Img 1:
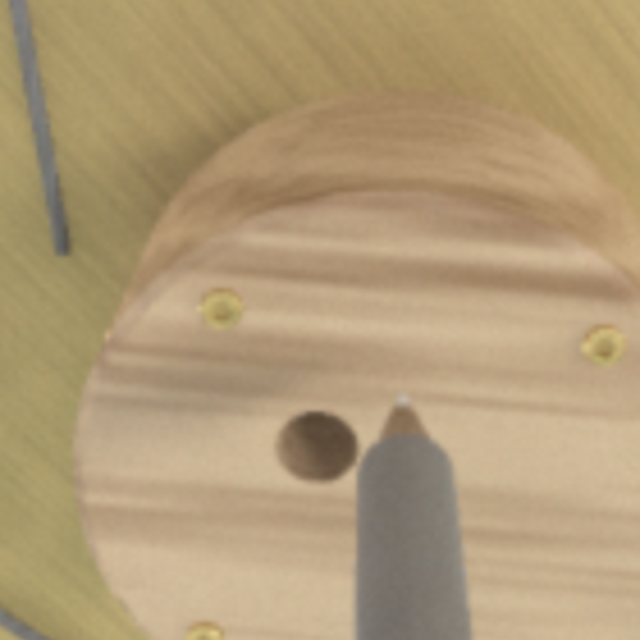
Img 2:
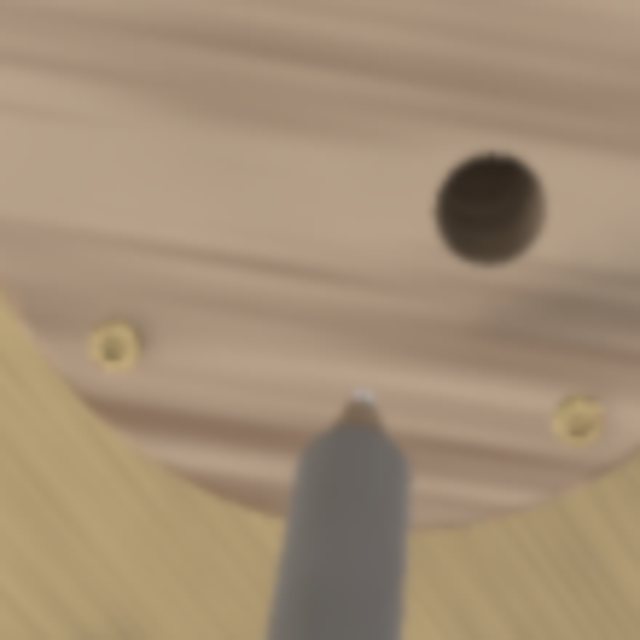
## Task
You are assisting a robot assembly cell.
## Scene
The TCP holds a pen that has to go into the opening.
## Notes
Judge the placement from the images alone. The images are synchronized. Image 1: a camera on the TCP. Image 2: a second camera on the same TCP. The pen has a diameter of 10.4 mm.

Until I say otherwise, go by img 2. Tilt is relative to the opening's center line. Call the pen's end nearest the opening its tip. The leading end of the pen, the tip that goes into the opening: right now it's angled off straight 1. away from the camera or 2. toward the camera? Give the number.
2
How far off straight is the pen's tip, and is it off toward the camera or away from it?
3°, toward the camera
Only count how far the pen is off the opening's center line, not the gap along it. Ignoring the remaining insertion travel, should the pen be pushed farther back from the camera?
No.
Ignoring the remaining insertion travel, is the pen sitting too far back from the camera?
Yes.
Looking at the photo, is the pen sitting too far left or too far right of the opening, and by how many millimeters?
Too far left, 13.8 mm
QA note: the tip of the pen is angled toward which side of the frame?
Right
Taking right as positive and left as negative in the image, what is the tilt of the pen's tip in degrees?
3°
